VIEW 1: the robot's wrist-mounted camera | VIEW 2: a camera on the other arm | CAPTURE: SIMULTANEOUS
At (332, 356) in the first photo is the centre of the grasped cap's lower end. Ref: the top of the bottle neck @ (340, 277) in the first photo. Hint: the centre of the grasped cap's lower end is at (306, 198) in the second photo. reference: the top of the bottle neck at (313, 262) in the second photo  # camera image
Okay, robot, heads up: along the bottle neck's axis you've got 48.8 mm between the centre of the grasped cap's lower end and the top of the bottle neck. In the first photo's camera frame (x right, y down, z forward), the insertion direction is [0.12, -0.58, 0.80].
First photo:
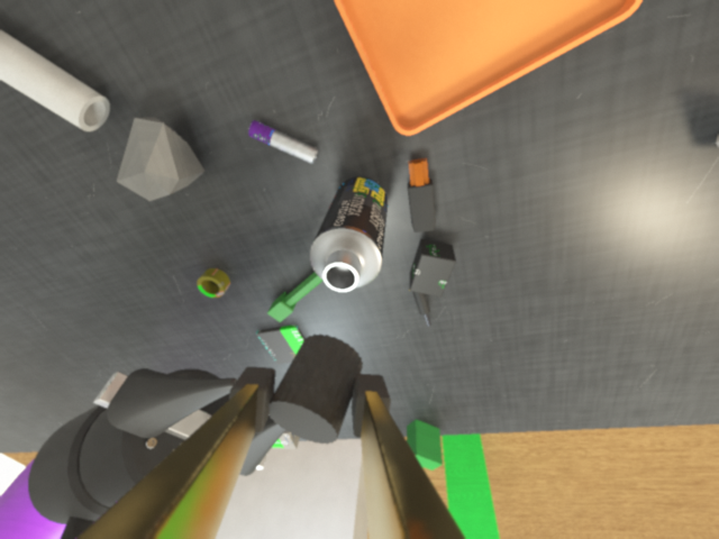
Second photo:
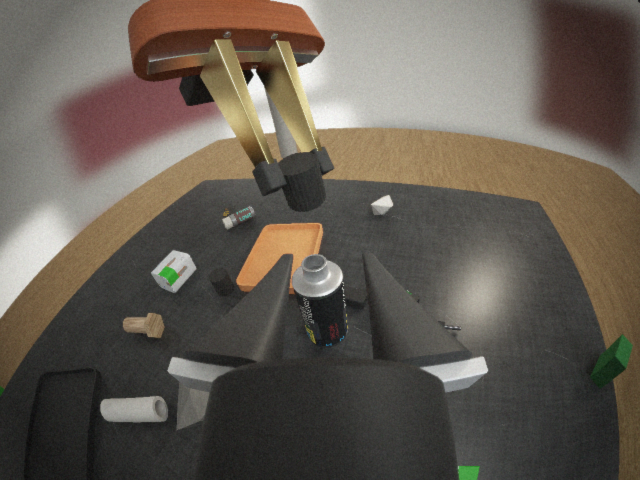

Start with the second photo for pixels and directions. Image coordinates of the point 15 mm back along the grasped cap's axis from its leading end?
(301, 179)

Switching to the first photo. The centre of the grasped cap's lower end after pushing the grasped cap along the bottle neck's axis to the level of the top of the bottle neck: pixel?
(350, 277)

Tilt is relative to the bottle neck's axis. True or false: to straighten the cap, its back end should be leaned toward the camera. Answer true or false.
true

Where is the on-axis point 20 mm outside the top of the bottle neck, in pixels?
(333, 304)

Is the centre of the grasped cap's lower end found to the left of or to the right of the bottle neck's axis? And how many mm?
4.8 mm right

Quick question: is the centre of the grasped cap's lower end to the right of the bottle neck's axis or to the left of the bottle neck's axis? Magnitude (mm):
4.8 mm right

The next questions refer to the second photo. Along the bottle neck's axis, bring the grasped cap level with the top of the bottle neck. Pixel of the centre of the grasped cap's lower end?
(317, 257)

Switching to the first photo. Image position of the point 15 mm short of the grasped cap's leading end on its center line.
(315, 391)

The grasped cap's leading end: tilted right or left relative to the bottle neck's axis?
Right

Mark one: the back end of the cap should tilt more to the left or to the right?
right

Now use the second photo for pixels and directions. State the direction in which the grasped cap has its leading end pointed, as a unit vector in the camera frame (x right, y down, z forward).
[0.20, 0.64, 0.74]
